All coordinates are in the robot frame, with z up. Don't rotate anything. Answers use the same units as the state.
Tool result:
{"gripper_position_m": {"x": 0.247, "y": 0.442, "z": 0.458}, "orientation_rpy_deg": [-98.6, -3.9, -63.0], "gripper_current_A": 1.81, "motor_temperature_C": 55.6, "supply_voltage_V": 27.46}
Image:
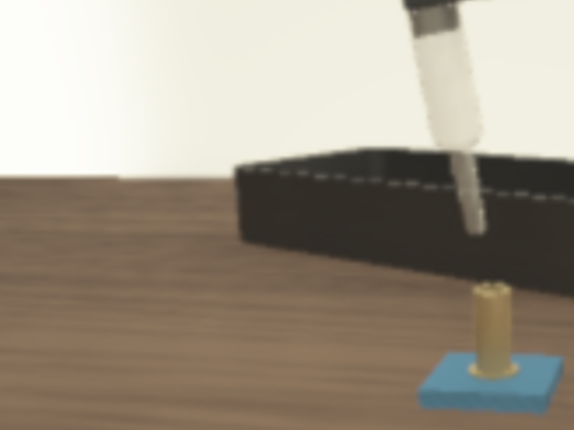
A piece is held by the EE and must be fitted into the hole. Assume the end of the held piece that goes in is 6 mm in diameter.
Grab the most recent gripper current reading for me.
1.81 A
